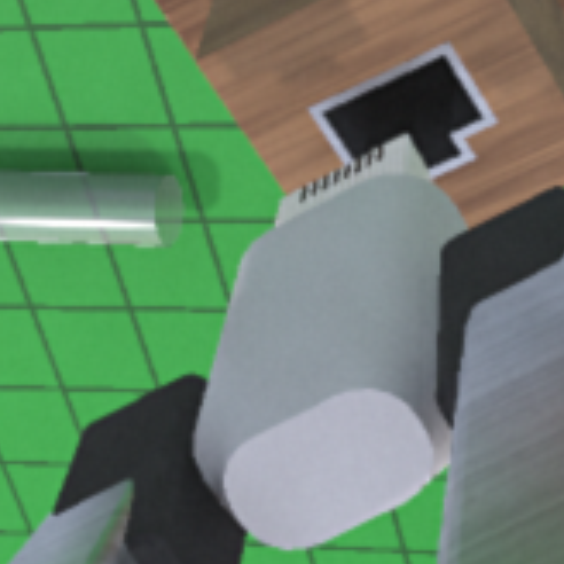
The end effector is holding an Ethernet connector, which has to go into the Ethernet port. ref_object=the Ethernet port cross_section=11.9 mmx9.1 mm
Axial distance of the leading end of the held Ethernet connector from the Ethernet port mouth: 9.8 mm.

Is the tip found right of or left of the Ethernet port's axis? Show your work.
Tip at [363, 199], Ethernet port at [402, 115]
Gap along the axis ≈ 9.8 mm
Pushed straight in, it lands at [372, 139]
Its miss has a component of 27.6 px left
Scale that way ≈ 11.87 px/mm
Offset = 27.6 / 11.87 = 2.3 mm
=> left
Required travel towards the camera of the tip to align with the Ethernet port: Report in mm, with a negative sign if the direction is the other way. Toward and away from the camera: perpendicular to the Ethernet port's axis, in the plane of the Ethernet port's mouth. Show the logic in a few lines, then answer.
Tip at [363, 199], Ethernet port at [402, 115]
Gap along the axis ≈ 9.8 mm
Pushed straight in, it lands at [372, 139]
Its miss has a component of 27.5 px away from the camera
Scale that way ≈ 10.31 px/mm
Offset = 27.5 / 10.31 = 2.7 mm
=> +2.7
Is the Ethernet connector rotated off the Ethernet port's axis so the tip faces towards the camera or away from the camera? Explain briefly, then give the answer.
If it were straight, the Ethernet connector would be seen about 32° from end-on
It's seen about 19° from end-on
Its rear end leans 32 - 19 = 13° towards the camera, so its tip points away from the camera
=> away
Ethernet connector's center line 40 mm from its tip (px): [336, 406]
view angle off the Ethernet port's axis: 29°
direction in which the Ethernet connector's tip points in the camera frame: [0.00, -0.37, 0.93]
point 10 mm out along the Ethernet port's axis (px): [395, 176]
